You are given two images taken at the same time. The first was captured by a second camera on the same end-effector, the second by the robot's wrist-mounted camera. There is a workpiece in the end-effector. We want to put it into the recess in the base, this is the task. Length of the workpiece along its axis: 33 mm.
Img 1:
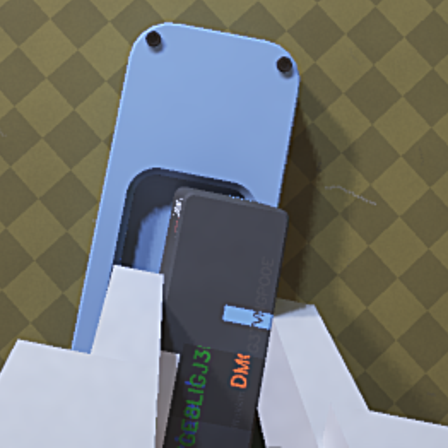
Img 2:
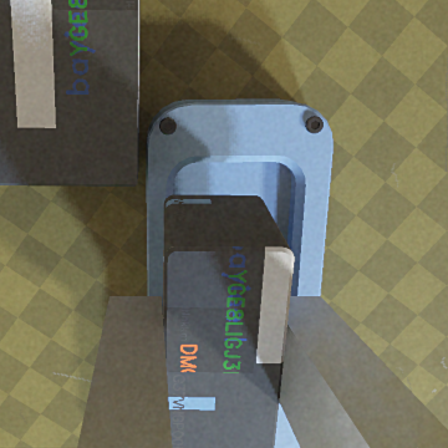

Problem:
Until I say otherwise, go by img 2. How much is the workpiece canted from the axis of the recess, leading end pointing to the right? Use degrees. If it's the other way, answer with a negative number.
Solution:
3
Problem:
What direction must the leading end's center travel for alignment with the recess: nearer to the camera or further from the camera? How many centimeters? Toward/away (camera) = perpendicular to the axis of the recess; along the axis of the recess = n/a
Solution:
nearer, 0.01 cm
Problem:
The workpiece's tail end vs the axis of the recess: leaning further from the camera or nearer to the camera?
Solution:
further
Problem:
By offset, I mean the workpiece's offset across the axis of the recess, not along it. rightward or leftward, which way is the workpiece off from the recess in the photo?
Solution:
leftward
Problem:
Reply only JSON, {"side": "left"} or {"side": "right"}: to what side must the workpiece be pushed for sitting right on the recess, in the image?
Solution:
{"side": "right"}
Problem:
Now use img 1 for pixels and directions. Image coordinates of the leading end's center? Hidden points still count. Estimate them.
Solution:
[199, 309]
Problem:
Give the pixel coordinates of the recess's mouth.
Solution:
[172, 308]
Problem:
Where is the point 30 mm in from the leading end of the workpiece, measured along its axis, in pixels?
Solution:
[212, 335]
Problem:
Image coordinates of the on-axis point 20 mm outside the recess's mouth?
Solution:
[173, 330]
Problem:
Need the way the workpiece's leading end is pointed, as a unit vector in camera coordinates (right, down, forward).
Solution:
[-0.06, 0.16, 0.99]
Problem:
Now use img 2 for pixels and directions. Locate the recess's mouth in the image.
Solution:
[232, 286]
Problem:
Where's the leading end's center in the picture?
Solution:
[209, 302]
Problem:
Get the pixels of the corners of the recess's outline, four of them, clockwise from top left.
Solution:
[173, 163], [299, 162], [283, 393], [172, 394]
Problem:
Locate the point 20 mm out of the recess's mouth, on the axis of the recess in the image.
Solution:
[245, 319]
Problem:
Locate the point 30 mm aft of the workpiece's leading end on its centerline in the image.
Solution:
[220, 372]
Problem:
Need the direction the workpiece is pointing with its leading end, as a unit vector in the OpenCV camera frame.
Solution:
[0.03, -0.35, 0.94]
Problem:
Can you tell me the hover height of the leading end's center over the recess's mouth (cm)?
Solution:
0.51 cm
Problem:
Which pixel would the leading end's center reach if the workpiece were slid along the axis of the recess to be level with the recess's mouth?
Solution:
[207, 294]
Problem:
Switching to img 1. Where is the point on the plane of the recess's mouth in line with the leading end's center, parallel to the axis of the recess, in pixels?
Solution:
[198, 304]
